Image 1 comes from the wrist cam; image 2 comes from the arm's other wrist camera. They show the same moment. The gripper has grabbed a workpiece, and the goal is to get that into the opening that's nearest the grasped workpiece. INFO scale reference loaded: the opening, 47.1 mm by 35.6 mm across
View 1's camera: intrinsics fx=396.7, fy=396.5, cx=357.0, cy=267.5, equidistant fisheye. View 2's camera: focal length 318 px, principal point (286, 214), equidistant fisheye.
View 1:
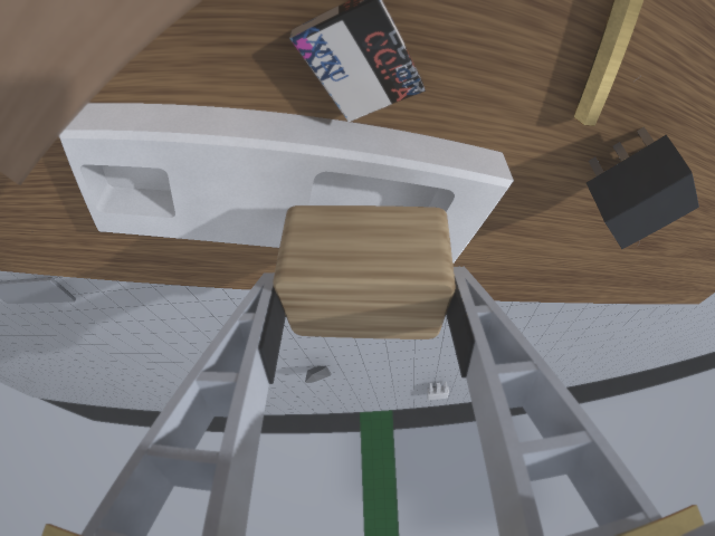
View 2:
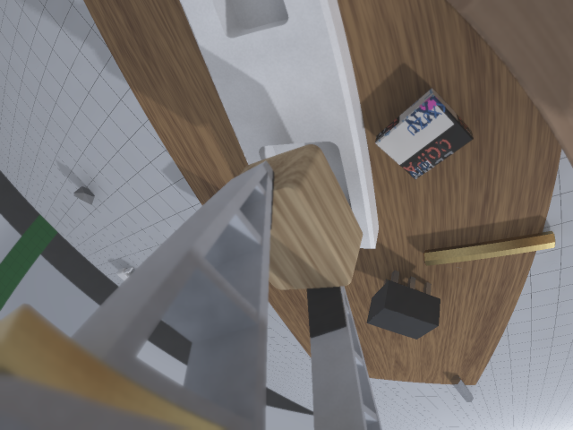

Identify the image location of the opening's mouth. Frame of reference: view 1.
(376, 215)
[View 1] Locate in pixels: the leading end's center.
(367, 241)
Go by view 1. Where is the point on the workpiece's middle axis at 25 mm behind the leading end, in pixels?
(364, 312)
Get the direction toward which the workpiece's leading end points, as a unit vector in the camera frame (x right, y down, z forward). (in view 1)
[0.05, -0.83, 0.55]
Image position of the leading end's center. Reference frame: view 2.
(305, 202)
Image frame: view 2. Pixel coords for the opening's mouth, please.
(308, 188)
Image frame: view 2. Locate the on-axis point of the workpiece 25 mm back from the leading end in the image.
(283, 246)
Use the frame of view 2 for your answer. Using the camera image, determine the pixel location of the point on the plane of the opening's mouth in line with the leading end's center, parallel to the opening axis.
(314, 179)
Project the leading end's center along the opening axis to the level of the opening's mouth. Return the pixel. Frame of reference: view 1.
(365, 207)
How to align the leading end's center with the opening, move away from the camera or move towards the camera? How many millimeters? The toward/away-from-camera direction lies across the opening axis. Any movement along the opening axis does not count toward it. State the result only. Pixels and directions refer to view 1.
away, 5 mm
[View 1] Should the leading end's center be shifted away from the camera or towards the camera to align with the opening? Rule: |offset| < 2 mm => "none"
away
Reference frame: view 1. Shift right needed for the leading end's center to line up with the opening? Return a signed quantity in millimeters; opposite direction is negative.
4
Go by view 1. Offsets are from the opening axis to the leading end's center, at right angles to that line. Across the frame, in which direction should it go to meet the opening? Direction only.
right
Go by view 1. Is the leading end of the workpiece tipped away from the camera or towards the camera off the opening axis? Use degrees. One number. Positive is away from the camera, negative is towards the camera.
1.5
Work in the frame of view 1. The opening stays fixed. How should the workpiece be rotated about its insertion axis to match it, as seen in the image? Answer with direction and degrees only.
clockwise 14.5 degrees
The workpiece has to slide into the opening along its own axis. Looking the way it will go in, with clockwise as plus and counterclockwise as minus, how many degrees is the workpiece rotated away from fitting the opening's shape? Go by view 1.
-14.5°
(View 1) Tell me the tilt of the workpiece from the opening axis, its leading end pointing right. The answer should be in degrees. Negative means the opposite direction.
4.3
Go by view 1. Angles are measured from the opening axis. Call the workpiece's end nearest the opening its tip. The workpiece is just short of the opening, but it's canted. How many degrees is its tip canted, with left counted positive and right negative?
-4.3°
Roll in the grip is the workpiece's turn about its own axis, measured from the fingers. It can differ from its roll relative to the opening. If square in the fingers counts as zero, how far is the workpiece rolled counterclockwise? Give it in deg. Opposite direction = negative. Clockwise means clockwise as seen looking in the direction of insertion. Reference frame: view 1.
0.0
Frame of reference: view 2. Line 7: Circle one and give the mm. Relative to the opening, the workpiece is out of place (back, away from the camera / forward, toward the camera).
Forward, toward the camera, 6 mm
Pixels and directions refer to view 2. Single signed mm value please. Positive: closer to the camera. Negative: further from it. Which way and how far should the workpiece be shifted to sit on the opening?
-6
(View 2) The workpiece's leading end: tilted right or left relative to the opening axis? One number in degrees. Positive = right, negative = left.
2.1
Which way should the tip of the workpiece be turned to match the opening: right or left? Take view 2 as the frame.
Left
